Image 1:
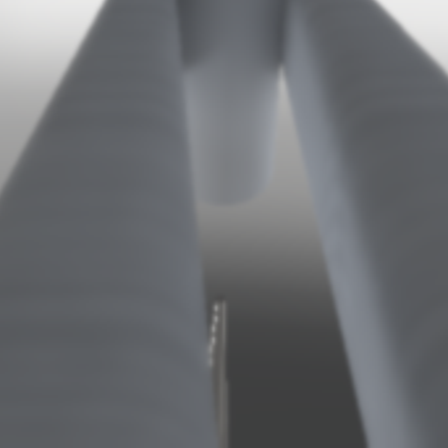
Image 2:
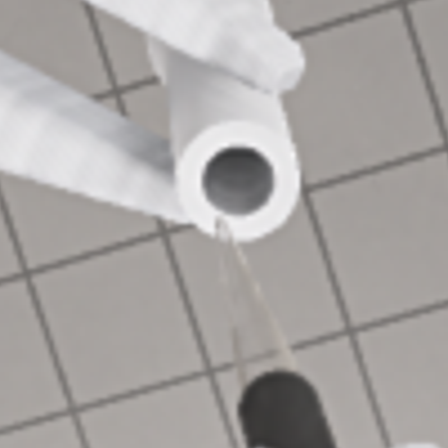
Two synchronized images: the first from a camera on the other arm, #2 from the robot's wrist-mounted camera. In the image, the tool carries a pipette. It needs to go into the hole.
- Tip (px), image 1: x=220, y=298
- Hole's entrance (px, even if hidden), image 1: x=221, y=165
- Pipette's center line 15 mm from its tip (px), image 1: x=215, y=371
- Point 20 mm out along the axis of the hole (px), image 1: x=216, y=283
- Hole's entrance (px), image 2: x=238, y=181
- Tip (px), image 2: x=219, y=221
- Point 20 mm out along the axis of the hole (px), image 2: x=249, y=240
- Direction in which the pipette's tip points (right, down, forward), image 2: [-0.07, -0.30, 0.95]
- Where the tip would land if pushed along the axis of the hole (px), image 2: x=211, y=165
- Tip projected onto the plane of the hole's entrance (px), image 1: x=225, y=185

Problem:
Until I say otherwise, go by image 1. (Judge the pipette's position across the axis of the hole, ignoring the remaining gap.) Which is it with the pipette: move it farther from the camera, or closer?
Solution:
Move it farther from the camera, 3 mm.

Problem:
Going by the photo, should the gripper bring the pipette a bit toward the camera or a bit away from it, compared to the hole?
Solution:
A bit away from the camera, 3 mm.

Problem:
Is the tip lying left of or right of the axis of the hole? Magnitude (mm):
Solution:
Right, 1 mm

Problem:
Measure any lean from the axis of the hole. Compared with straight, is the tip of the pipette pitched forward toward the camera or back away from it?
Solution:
The tip is pitched forward toward the camera.

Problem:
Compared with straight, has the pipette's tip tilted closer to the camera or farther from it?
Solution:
Closer to the camera.

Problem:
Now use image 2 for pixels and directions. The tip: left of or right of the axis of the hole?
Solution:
Left

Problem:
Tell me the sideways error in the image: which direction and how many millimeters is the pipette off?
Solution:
Left, 3 mm
